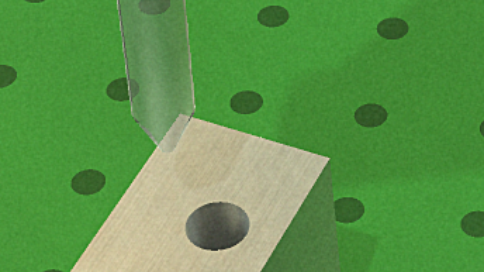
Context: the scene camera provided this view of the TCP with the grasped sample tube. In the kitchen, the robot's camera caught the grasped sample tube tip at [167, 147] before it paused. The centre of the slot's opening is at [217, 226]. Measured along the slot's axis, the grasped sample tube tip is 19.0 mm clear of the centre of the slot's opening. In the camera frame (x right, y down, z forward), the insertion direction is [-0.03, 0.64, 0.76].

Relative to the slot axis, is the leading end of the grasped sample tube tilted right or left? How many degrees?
left, 3°
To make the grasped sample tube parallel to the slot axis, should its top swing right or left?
left
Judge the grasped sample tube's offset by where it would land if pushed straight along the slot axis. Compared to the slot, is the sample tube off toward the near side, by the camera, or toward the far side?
Toward the far side, 2.5 mm.
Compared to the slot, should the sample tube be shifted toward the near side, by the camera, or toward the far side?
Toward the near side, 2.5 mm.
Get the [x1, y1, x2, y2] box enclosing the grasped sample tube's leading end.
[159, 141, 175, 152]
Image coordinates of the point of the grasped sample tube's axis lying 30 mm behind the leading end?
[152, 14]
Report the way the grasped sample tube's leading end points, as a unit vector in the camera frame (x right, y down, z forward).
[-0.08, 0.65, 0.76]
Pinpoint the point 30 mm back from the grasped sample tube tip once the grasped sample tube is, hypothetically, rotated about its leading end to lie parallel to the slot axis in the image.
[142, 15]
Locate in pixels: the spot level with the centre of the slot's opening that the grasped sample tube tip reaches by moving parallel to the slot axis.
[181, 221]
